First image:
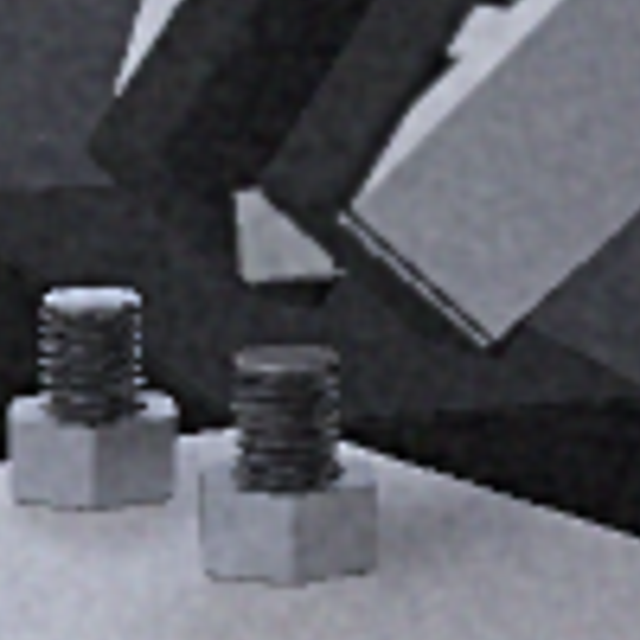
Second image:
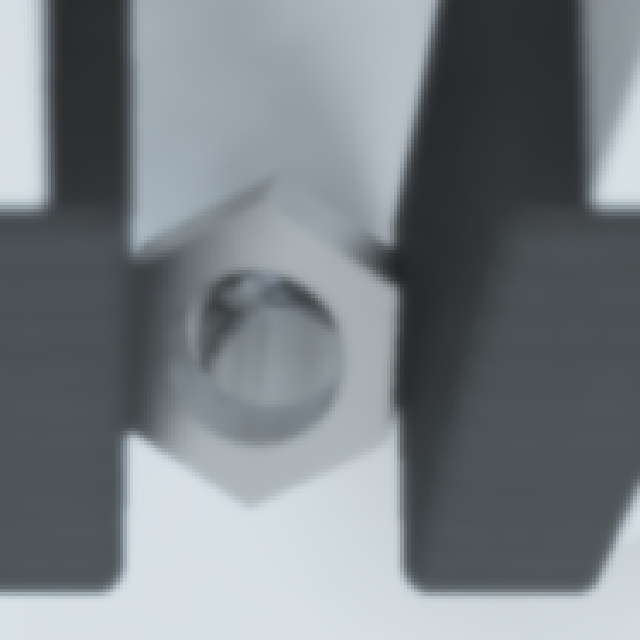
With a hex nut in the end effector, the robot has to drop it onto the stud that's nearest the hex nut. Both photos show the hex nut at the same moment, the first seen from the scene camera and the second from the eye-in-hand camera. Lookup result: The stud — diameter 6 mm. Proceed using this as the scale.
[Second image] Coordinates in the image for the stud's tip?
[283, 383]
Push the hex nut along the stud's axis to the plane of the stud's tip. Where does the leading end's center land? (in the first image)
[329, 345]
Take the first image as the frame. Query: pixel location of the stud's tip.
[286, 354]
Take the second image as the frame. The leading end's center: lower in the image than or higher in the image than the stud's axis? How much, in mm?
3.4 mm higher
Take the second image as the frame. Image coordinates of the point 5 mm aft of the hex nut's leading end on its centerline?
[256, 358]
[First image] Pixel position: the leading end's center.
[329, 271]
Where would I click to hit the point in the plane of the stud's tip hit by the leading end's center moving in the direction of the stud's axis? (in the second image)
[266, 295]
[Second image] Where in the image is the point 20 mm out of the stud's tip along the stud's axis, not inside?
[318, 548]
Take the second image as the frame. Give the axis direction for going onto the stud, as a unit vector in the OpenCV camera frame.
[0.00, -0.43, 0.90]
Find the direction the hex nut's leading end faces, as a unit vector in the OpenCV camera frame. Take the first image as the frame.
[0.10, 0.99, 0.03]
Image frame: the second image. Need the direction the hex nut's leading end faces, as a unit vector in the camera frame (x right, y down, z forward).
[0.16, -0.43, 0.89]
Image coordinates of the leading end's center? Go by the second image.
[271, 322]
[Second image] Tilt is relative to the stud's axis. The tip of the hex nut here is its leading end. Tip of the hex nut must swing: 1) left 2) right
1
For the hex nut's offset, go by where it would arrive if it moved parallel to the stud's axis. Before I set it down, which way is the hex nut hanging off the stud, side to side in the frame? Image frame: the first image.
Right
